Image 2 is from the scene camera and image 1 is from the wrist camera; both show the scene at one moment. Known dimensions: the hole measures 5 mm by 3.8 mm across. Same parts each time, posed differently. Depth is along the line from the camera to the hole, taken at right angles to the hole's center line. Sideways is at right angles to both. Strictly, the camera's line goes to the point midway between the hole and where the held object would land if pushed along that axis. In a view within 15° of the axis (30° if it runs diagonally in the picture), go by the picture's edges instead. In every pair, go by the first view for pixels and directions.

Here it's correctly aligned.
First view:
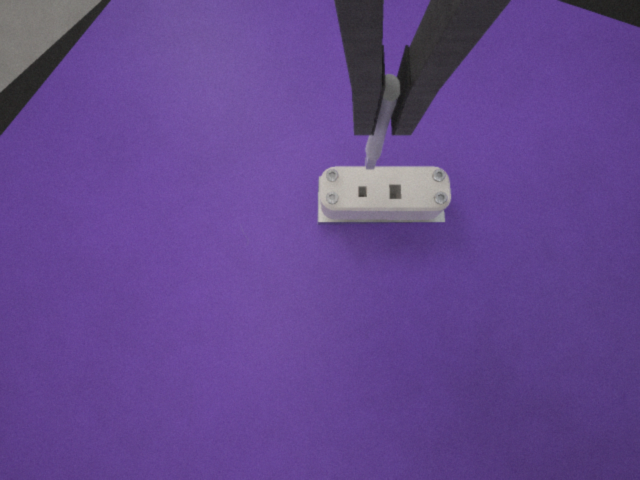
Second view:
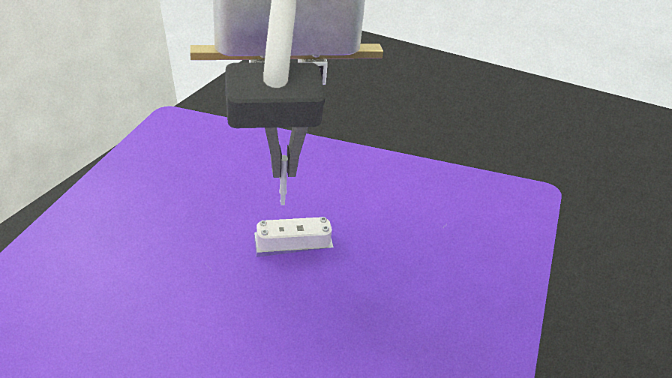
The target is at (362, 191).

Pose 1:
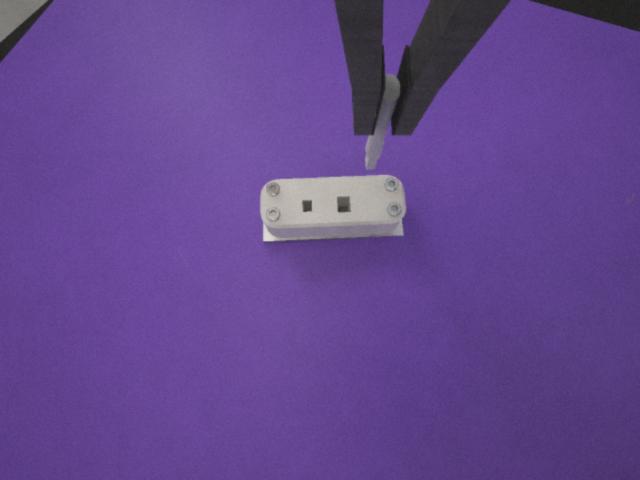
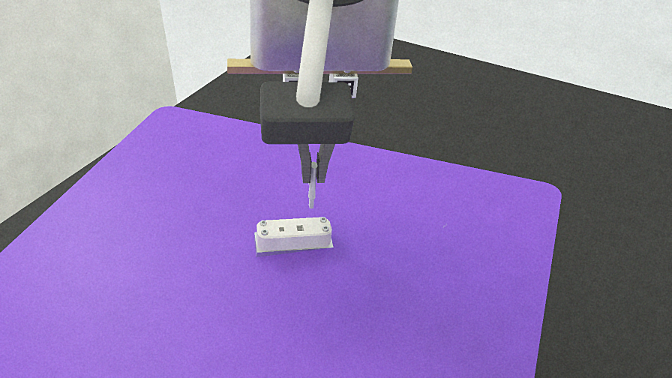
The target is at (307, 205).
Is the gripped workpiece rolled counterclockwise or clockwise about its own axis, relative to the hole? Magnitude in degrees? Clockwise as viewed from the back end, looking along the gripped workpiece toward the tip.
counterclockwise, 0.6°
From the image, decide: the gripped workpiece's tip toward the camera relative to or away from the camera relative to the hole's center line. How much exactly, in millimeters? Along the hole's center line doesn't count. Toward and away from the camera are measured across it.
away, 13.9 mm
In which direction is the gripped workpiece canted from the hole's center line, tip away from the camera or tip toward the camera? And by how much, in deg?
away, 2.2°
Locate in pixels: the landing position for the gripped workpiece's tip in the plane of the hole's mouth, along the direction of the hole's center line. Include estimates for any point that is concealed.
(365, 179)

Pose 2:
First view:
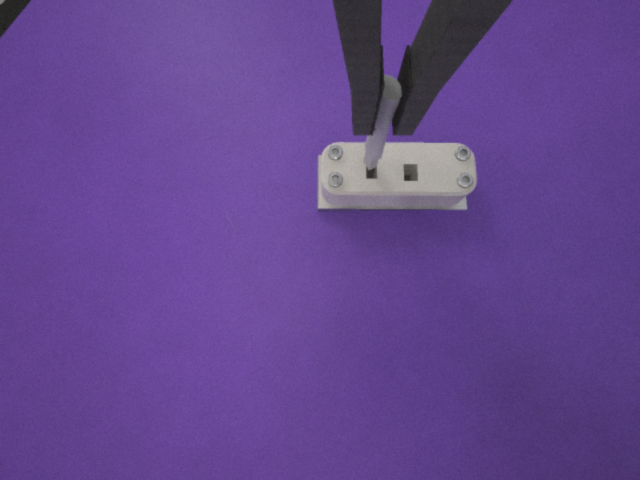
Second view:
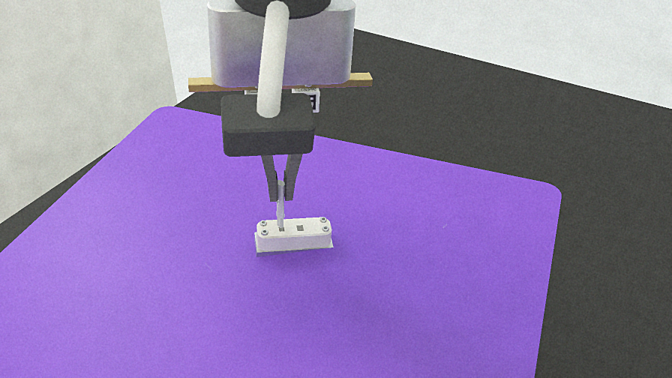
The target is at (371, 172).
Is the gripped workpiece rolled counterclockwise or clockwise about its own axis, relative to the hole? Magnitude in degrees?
counterclockwise, 27.5°
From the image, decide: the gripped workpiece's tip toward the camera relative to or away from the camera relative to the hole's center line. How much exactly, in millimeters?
away, 2.6 mm
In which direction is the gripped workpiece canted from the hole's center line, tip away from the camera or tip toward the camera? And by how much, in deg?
toward, 1.5°
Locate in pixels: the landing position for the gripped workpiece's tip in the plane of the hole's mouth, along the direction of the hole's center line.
(369, 165)

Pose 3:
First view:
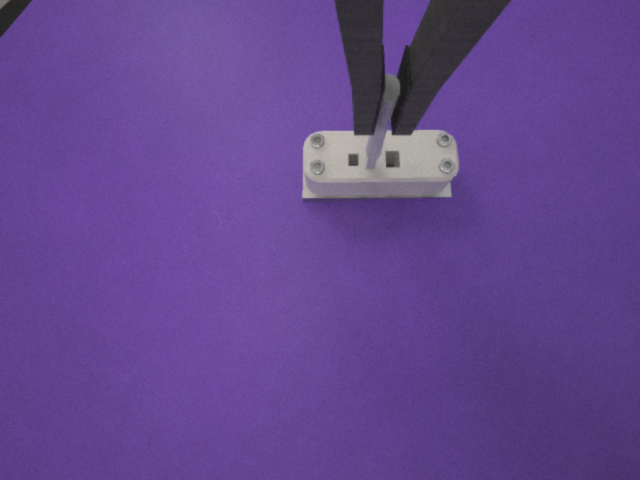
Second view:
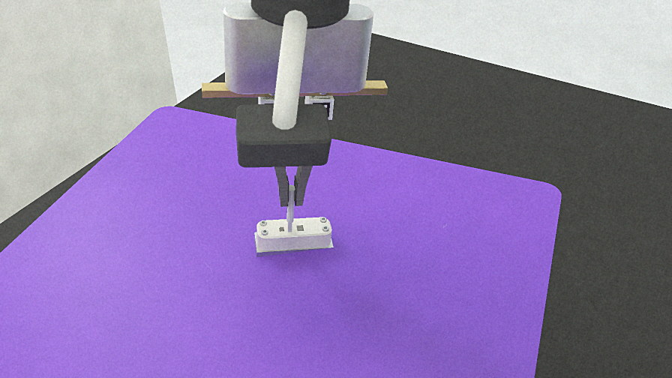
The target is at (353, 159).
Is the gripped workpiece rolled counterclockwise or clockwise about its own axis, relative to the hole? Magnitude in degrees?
clockwise, 0.6°
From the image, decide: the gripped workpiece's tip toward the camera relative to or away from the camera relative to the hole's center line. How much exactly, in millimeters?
toward, 0.7 mm
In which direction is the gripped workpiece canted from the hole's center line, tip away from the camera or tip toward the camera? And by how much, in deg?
0.0°
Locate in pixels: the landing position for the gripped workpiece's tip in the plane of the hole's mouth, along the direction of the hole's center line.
(369, 164)

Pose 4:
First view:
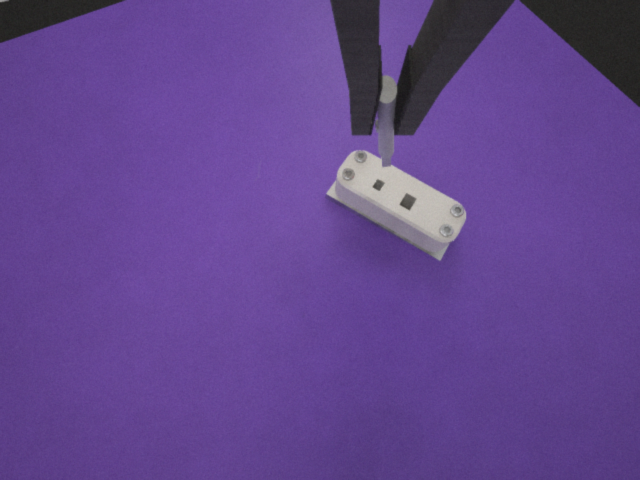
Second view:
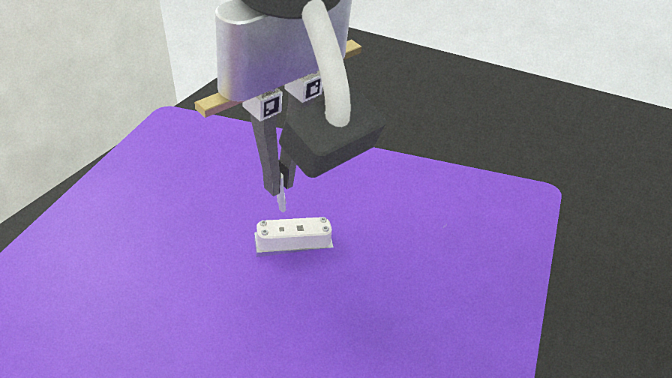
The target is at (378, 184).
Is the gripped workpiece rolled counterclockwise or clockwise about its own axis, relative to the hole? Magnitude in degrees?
counterclockwise, 36.3°
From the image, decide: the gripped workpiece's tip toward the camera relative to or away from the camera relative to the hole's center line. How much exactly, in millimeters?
toward, 3.2 mm
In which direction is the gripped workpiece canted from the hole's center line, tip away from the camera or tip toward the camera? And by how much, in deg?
away, 11.4°
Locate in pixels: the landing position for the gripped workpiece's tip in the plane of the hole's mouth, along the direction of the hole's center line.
(374, 190)
